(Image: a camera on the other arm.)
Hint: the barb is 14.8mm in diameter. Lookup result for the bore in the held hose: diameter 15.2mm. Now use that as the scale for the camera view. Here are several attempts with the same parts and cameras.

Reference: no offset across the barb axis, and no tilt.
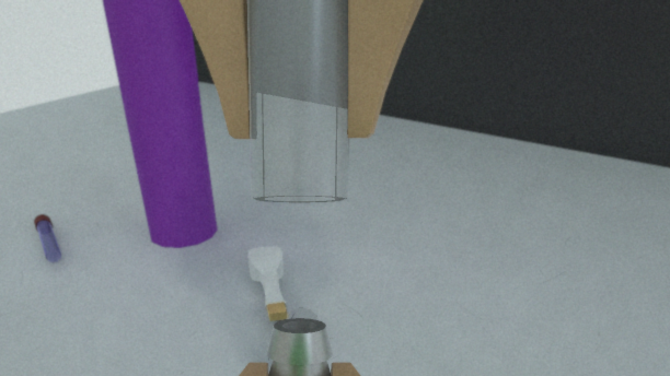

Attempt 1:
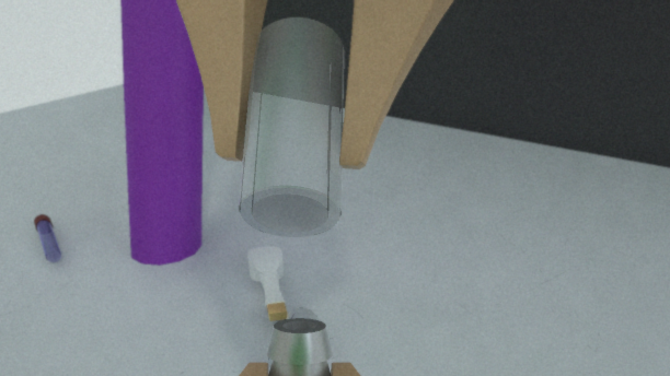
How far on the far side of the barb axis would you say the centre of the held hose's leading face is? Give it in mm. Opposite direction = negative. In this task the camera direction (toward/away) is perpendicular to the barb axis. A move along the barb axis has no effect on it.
-7.4

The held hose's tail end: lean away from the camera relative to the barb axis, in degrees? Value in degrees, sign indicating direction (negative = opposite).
35
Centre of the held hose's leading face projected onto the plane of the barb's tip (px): [290, 335]
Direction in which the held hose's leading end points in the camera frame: [-0.04, 0.93, -0.36]

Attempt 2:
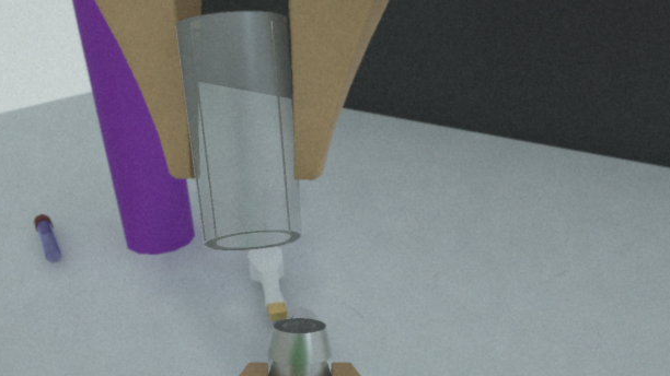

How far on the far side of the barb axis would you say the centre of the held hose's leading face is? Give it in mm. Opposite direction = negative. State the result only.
-4.6

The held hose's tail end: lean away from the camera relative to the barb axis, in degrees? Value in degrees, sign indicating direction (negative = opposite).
-3
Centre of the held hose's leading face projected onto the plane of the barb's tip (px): [255, 332]
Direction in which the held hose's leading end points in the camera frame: [0.08, 0.95, 0.29]

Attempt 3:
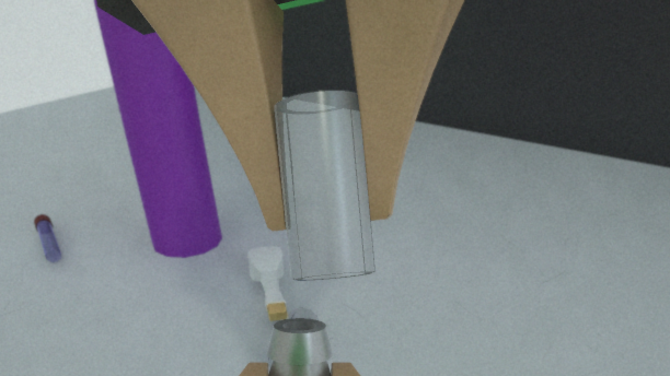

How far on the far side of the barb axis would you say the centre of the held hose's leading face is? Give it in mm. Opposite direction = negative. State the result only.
12.9

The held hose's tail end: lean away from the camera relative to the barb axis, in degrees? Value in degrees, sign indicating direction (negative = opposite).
9
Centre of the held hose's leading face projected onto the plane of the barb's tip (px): [333, 310]
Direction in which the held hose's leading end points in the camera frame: [0.10, 0.99, 0.09]

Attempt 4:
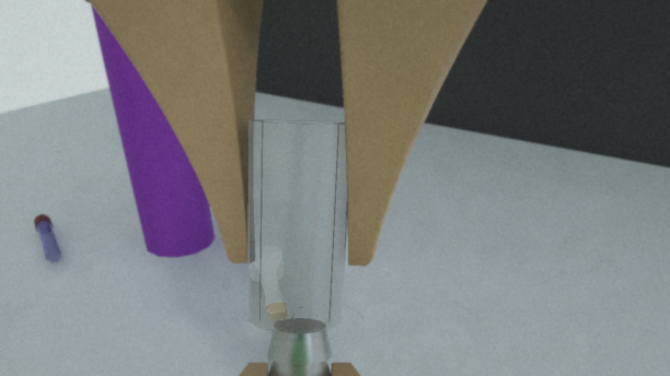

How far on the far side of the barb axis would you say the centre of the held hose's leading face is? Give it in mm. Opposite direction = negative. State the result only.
-2.8

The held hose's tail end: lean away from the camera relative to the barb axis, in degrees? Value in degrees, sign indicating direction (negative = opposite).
-1
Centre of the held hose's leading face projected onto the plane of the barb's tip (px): [294, 329]
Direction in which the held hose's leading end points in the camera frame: [-0.03, 0.96, 0.27]

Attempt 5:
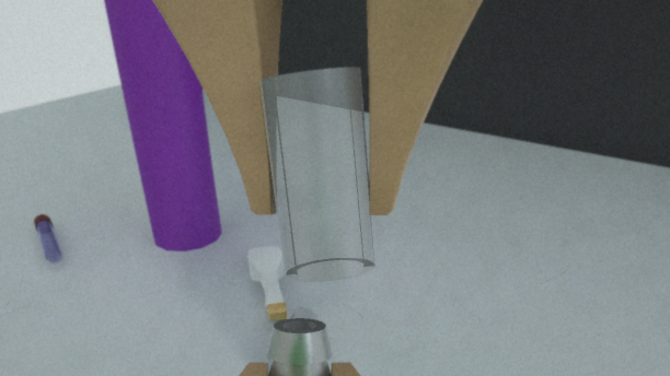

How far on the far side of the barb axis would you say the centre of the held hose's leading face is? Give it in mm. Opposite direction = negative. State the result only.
3.6

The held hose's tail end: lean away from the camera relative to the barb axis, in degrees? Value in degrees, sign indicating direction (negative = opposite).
-3
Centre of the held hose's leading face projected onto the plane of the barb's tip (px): [329, 321]
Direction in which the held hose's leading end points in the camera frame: [0.12, 0.95, 0.29]

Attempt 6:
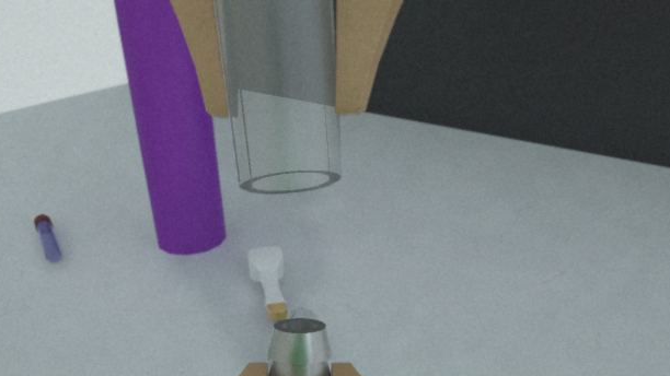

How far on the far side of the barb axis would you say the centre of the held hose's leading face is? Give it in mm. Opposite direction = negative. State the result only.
-8.1

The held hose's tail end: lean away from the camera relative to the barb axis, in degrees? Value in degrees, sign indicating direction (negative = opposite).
-10
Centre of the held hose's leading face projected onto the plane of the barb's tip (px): [291, 336]
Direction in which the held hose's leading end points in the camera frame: [0.09, 0.91, 0.40]

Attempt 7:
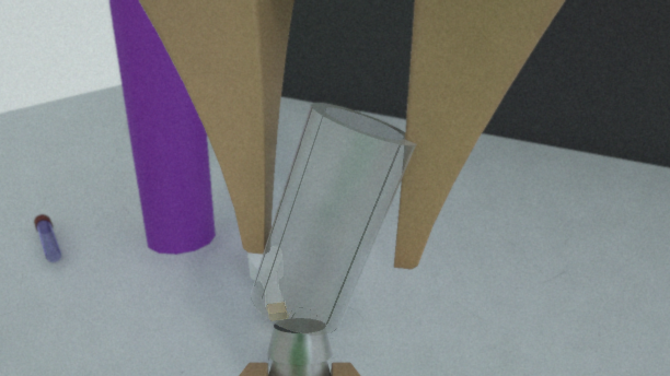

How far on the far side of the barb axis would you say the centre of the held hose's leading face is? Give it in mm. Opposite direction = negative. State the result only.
-3.0

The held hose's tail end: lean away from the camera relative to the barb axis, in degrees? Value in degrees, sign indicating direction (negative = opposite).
-15
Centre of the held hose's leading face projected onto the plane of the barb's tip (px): [296, 329]
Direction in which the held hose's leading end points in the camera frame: [-0.31, 0.83, 0.46]
